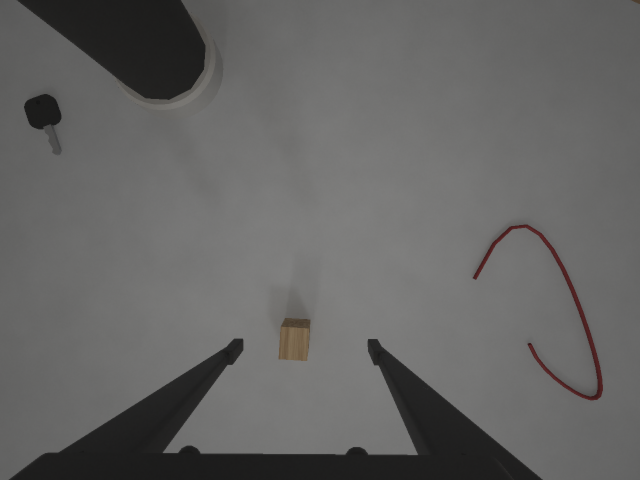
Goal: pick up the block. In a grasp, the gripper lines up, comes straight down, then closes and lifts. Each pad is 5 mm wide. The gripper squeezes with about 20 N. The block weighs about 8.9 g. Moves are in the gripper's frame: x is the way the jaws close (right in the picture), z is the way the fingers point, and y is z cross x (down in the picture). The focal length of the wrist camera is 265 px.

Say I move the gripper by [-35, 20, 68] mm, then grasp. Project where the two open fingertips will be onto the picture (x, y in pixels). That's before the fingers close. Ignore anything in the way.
[225, 337] and [312, 337]

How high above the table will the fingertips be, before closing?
11 mm

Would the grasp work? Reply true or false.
true

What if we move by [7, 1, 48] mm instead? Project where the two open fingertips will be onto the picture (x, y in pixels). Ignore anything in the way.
[271, 321] and [366, 322]

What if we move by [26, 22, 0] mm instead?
[286, 381] and [410, 382]

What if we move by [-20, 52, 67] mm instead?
[243, 376] and [330, 376]

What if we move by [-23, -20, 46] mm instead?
[232, 296] and [327, 296]

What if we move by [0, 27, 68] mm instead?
[267, 345] and [353, 346]

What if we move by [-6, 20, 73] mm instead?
[261, 335] and [346, 335]

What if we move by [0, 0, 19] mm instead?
[252, 333] and [362, 333]
